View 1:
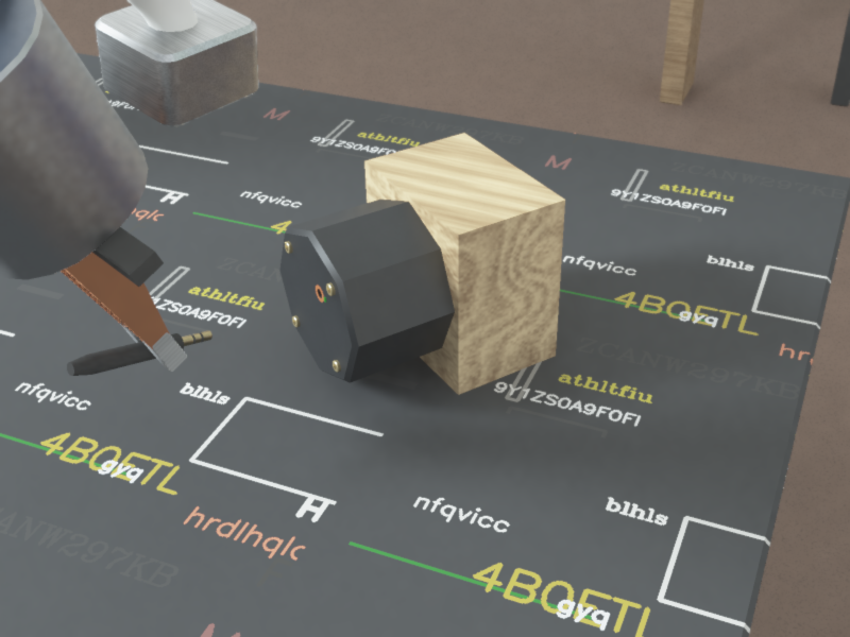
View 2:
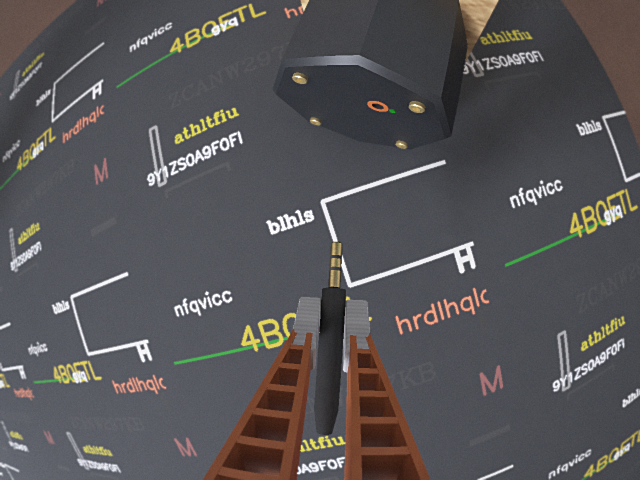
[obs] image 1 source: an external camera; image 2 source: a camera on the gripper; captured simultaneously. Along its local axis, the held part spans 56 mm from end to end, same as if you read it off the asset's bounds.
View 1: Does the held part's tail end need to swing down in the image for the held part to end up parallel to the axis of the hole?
yes
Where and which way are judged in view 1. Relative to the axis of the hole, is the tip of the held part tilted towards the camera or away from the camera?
away
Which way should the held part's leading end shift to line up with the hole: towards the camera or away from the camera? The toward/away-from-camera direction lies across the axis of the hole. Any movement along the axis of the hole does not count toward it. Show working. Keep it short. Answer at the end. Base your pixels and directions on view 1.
View 1: tip at (210, 335), hole at (319, 293)
View 2: tip at (336, 242), hole at (377, 106)
Let g be the gap along the axis, d the offset away from view 1's camera, and s the offset downward in view 1
s ≈ 1.6 mm
In view 1 it looks 41.8 mm out along the axis: 0.94 g + 0.34 d = 41.8
In view 2 it looks 0.1 mm across the axis (right is positive): -0.77 d + 0.64 s = 0.1
Solving: g = 44.0 mm, d = 1.2 mm
Final answer: towards
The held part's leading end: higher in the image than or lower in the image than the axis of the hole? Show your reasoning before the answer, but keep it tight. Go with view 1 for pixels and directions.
Tip at (210, 335), hole at (319, 293)
Gap along the axis ≈ 44.1 mm
Pushed straight in, it lands at (320, 298)
Its miss has a component of 4.4 px down in the image
Scale that way ≈ 2.67 px/mm
Offset = 4.4 / 2.67 = 1.6 mm
Final answer: lower
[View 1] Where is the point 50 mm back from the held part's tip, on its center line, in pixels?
(86, 365)
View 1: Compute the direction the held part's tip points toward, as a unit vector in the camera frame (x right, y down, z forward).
[0.66, -0.19, 0.72]
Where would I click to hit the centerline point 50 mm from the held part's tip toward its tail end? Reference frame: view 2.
(325, 413)
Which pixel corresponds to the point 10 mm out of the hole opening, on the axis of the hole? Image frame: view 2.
(369, 134)
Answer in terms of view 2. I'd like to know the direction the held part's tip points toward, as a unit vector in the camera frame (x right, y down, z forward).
[0.07, -0.96, 0.28]
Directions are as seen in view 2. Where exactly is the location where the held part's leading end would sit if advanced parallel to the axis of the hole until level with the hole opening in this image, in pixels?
(377, 108)
